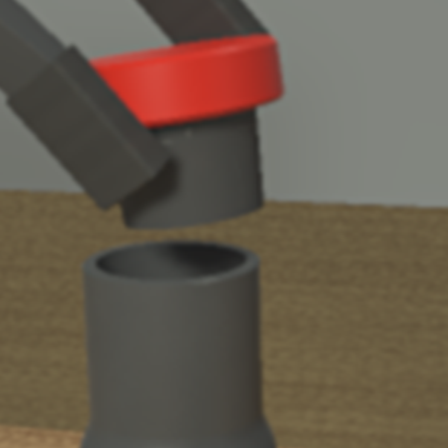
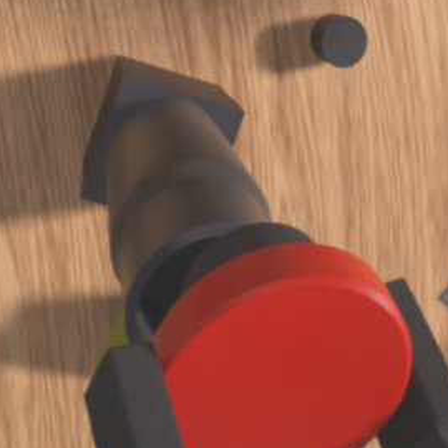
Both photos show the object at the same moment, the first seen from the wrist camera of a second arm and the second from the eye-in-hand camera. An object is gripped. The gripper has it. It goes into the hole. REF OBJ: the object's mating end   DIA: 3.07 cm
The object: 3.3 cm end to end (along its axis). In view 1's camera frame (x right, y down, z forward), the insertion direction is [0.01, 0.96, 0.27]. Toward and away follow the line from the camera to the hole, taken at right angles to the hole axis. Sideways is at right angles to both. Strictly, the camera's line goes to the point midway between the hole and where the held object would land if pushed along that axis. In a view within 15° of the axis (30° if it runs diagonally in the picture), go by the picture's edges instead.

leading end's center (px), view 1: [194, 214]
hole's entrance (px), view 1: [171, 260]
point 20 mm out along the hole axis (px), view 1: [168, 166]
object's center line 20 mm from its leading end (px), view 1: [179, 116]
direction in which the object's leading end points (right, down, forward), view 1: [0.14, 0.97, 0.21]
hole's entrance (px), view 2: [212, 309]
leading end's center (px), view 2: [254, 290]
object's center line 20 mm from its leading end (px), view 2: [271, 351]
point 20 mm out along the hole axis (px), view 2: [225, 354]
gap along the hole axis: 12 mm
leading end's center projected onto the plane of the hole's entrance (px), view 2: [244, 267]
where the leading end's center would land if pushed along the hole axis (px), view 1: [196, 270]
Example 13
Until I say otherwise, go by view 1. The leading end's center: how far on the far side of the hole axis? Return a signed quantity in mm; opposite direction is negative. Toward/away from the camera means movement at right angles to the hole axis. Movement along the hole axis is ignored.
-9
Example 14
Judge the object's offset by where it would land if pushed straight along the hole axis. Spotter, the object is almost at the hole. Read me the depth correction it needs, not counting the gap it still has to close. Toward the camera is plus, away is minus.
-9 mm
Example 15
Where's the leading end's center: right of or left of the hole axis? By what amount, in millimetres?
right, 5 mm
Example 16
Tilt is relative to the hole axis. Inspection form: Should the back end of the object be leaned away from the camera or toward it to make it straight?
The back end should be leaned 4° toward the camera.
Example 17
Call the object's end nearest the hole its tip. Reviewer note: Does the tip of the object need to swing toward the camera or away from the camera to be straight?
The tip needs to swing 4° away from the camera.
